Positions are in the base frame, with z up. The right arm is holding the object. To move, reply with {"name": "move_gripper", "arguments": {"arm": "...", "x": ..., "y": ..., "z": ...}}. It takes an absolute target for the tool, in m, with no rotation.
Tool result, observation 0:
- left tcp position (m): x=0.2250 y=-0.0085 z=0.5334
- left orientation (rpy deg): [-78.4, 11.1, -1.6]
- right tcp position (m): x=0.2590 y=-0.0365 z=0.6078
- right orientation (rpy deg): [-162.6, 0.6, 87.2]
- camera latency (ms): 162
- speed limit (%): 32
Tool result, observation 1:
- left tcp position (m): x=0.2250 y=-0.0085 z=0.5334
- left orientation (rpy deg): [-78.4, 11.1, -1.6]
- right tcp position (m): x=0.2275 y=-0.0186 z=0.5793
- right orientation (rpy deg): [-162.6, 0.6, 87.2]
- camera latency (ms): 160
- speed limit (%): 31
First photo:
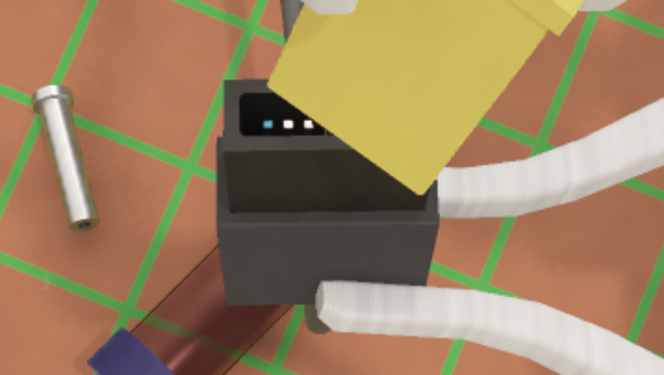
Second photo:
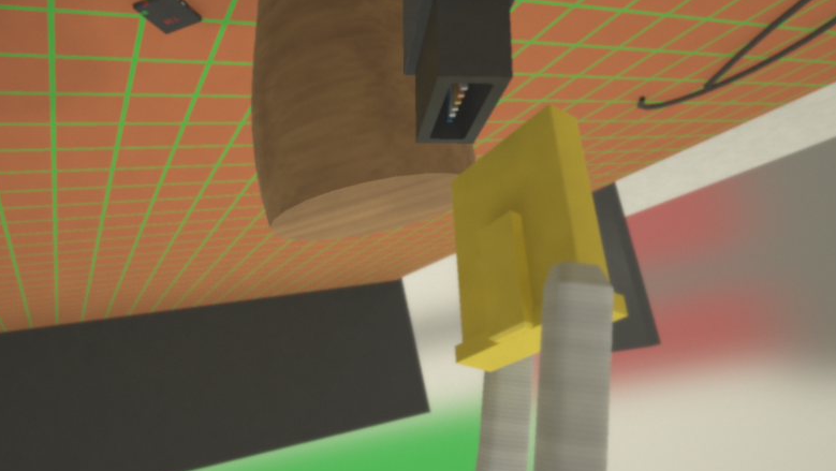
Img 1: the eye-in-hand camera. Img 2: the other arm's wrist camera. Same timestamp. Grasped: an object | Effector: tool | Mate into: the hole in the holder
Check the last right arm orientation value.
[-162.6, 0.6, 87.2]
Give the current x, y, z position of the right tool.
x=0.2275 y=-0.0186 z=0.5793
